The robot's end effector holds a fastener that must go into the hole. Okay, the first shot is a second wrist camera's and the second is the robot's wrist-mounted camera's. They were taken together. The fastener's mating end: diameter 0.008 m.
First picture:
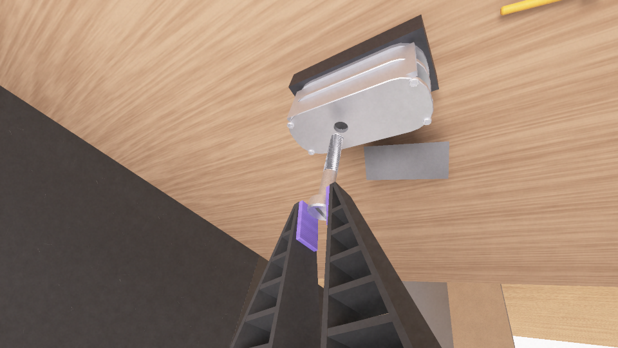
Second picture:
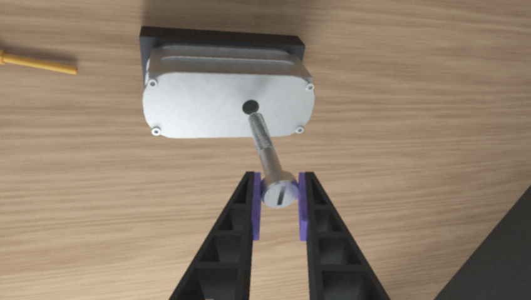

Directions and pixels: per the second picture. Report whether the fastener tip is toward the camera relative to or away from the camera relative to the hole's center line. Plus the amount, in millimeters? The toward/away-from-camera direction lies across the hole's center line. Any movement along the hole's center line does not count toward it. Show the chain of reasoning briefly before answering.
The second picture: tip at (255,118), hole at (250,107)
The first picture: tip at (337,138), hole at (340,127)
Let g be the gap along the axis, d the offset away from the second picture's camera, and s the offset to the right in the second picture
s ≈ 0.5 mm
In the second picture it looks 6.0 mm out along the axis: 0.55 g + 0.84 d = 6.0
In the first picture it looks 6.6 mm out along the axis: 0.67 g - 0.4 d + 0.62 s = 6.6
Solving: g = 9.8 mm, d = 0.7 mm
Answer: 0.7 mm away
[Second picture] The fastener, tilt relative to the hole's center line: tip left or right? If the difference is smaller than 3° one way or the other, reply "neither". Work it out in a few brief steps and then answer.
Tip at (255,118)
50 mm back along its center line: (279,189)
If it were straight, that would be at (279,188)
The difference has a component of 0.9 px left
At about 2.57 px/mm, that's 0.9 / 2.57 = 0.4 mm
Its back end leans asin(0.4 / 50) = 0° that way
Answer: neither
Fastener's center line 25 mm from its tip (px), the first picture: (330,169)
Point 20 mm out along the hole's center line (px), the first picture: (336,150)
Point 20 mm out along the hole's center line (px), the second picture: (258,129)
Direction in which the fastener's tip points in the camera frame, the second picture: [-0.20, -0.62, 0.75]
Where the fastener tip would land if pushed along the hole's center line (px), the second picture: (251,108)
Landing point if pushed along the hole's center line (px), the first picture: (339,127)
